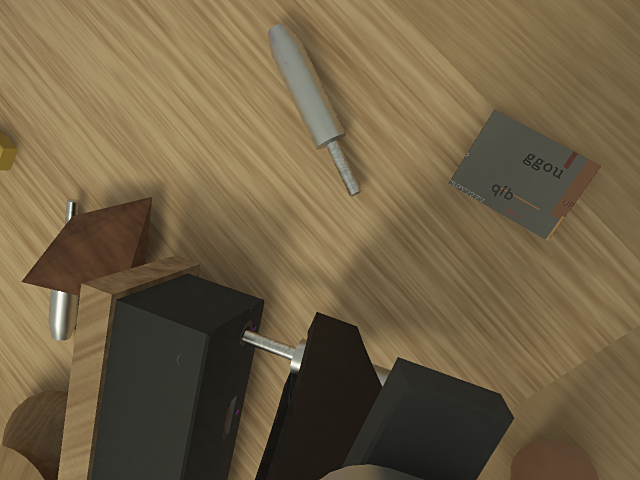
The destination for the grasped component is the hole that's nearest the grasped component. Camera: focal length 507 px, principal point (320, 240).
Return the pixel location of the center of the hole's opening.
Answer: (246, 333)
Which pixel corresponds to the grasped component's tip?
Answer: (243, 335)
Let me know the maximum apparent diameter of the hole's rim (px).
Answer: 16
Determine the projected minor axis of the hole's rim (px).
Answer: 5
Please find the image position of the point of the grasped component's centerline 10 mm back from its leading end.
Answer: (273, 346)
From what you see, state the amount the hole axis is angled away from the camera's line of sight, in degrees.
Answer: 70
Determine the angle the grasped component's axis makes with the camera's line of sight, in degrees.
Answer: 69
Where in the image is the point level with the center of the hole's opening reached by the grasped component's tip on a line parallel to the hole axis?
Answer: (239, 333)
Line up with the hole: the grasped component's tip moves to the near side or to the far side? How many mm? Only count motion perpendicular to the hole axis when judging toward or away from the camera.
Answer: 5.7 mm to the far side
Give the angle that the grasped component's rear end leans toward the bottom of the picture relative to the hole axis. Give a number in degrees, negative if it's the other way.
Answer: 0
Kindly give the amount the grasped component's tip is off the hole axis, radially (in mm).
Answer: 5.8
